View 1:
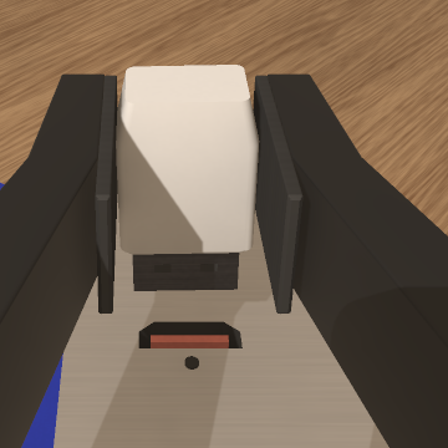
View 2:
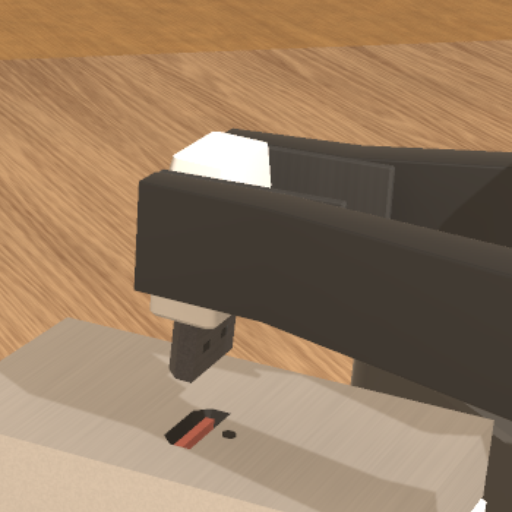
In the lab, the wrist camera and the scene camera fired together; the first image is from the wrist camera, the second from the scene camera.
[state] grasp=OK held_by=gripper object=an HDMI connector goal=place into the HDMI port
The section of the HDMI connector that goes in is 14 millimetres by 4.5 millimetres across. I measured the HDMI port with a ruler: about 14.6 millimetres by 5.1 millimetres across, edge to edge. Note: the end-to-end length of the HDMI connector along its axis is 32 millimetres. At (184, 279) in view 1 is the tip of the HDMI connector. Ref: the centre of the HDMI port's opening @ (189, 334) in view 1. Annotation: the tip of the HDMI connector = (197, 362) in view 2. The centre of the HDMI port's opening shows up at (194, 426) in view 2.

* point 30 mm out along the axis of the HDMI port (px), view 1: (196, 160)
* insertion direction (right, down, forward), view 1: [0.00, 0.88, 0.47]
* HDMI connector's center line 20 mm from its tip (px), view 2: (212, 230)
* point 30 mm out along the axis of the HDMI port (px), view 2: (211, 228)
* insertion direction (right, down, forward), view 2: [-0.05, 0.93, 0.37]
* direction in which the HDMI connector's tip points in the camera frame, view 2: [-0.07, 0.91, 0.40]
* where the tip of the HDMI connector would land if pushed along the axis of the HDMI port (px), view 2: (192, 429)
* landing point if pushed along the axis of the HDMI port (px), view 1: (182, 334)

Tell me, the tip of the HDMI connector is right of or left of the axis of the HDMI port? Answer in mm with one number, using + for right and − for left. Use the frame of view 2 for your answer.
-0.3

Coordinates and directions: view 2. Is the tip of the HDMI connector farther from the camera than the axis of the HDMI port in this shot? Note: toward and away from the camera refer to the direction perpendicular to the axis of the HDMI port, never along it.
no

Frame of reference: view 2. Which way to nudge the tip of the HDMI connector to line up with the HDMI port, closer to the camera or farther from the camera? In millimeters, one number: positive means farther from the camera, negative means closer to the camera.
0.9

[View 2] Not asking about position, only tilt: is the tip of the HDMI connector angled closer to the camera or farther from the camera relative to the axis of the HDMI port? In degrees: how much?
2 deg farther

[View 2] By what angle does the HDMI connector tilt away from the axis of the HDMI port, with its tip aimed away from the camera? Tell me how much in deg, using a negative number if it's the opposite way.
2

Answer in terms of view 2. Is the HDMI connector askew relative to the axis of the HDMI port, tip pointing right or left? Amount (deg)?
1 deg left

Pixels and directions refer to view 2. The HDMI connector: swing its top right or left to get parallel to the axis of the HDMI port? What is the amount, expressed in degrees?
1 deg left
